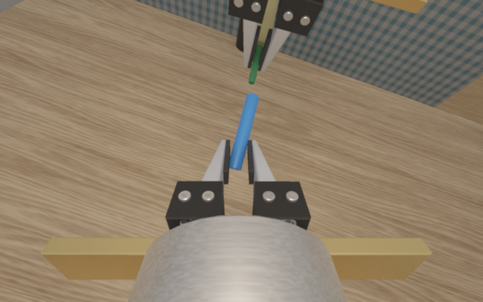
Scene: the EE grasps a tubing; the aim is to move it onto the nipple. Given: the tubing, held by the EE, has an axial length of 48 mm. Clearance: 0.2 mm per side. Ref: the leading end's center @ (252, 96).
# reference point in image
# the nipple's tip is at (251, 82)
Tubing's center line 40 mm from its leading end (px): (237, 155)
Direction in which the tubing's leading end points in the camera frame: [0.24, -0.94, 0.23]
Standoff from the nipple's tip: 12 mm
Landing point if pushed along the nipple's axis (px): (256, 79)
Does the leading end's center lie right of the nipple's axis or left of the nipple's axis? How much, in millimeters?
Right, 3 mm
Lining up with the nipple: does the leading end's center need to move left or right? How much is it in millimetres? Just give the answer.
Left, 3 mm
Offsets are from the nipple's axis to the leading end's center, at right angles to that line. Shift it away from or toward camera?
Away
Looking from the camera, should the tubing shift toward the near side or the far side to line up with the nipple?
Far side
